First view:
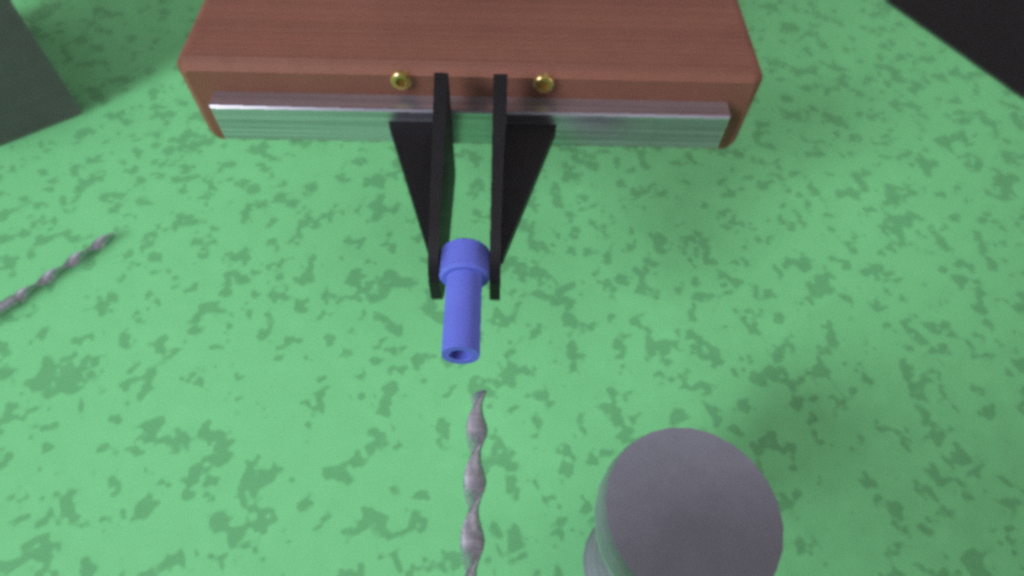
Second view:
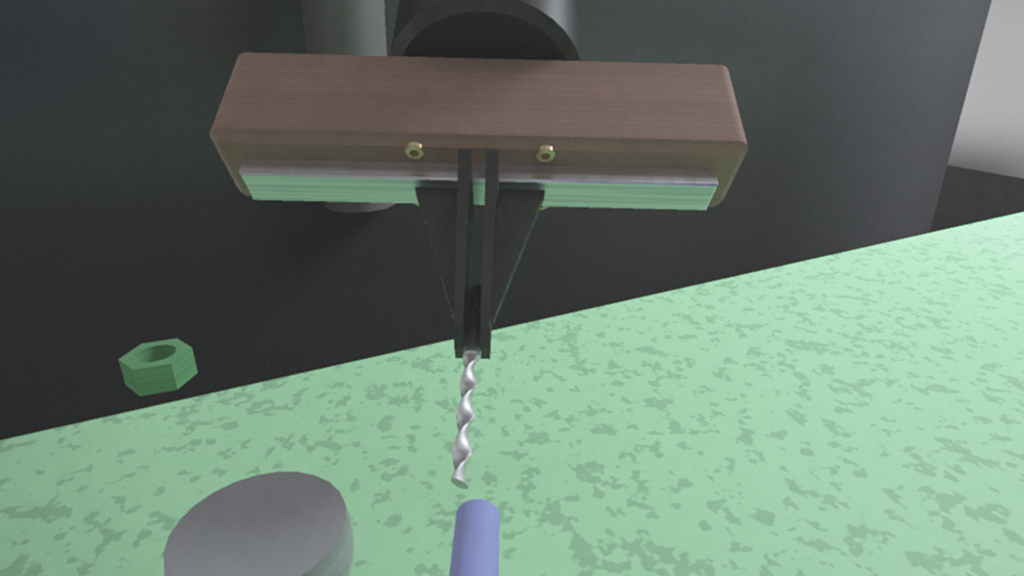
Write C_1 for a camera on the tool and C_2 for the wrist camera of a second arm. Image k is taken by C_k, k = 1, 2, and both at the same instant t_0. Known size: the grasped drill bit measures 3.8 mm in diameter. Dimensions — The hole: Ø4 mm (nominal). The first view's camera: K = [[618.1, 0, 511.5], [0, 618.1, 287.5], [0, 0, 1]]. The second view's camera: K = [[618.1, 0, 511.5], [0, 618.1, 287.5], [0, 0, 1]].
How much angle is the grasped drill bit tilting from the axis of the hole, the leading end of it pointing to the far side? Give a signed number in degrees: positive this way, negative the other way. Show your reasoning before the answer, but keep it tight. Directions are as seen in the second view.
Leading end at [459, 483]
50 mm back along its center line: [474, 320]
If it were straight, that would be at [474, 353]
The difference has a component of 34.8 px to the near side
At about 3.68 px/mm, that's 34.8 / 3.68 = 9.5 mm
Its tail end leans asin(9.5 / 50) = 11° that way, so its leading end points to the far side
Answer: 11
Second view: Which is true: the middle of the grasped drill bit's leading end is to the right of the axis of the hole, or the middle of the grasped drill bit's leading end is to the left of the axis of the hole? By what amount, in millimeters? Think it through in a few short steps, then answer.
Leading end at [459, 483], hole at [477, 516]
Gap along the axis ≈ 7.8 mm
Pushed straight in, it lands at [455, 514]
Its miss has a component of 22.1 px left
Scale that way ≈ 6.17 px/mm
Offset = 22.1 / 6.17 = 3.6 mm
Answer: Left, 3.6 mm
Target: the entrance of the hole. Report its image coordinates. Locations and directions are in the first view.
[460, 355]
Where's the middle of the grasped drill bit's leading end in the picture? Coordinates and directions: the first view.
[478, 394]
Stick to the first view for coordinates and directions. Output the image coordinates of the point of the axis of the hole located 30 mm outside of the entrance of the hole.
[452, 524]
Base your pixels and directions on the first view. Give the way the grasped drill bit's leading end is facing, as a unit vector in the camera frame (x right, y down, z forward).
[0.00, -0.72, 0.69]
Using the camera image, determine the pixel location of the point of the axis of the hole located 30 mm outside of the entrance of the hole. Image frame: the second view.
[484, 415]
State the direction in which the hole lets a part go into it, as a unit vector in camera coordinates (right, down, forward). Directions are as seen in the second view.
[0.01, 0.35, -0.94]
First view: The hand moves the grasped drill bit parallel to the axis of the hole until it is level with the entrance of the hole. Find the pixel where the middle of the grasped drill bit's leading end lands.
[479, 355]
